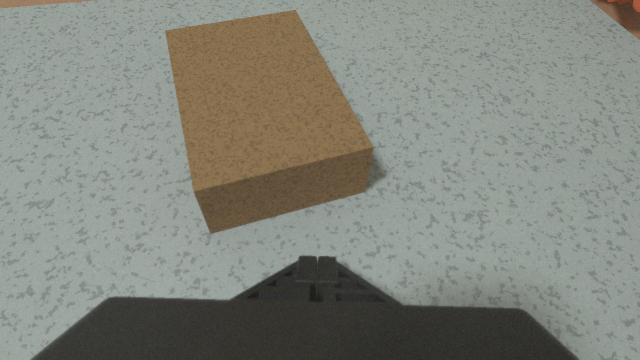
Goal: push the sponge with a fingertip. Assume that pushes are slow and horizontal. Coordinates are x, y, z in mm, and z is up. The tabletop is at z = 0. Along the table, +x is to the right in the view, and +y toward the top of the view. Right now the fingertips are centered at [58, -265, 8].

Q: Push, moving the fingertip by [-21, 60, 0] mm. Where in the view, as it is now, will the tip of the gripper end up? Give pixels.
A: [271, 148]

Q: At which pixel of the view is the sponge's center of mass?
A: [259, 106]

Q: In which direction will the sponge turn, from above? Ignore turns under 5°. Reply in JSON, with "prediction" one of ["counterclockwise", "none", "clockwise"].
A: {"prediction": "none"}

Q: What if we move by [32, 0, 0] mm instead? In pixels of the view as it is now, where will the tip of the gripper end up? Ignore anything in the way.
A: [404, 273]
